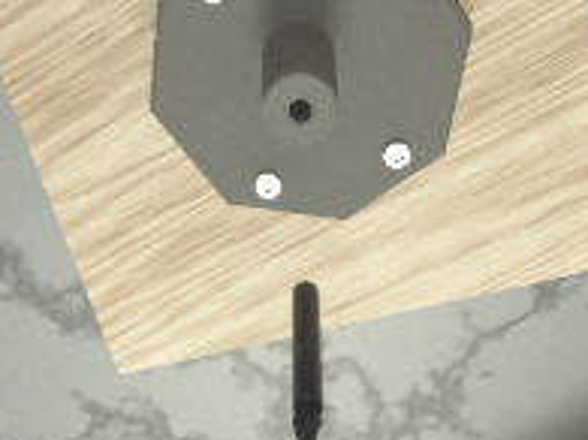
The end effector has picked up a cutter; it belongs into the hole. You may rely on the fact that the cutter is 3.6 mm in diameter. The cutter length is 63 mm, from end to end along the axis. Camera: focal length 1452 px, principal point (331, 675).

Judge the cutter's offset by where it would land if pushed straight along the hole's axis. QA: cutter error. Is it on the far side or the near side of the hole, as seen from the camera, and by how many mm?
Near side, 4.9 mm
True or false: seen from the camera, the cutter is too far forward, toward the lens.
True
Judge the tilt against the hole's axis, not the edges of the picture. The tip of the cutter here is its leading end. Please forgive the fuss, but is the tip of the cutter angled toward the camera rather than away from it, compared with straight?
No
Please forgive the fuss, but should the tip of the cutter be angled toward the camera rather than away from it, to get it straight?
Yes
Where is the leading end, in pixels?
(305, 292)
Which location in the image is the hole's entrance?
(300, 111)
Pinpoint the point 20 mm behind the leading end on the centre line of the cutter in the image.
(307, 372)
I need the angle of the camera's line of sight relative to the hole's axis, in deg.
23.8
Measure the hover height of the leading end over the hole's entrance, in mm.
65.5
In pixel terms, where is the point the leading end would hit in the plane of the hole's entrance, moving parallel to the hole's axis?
(299, 82)
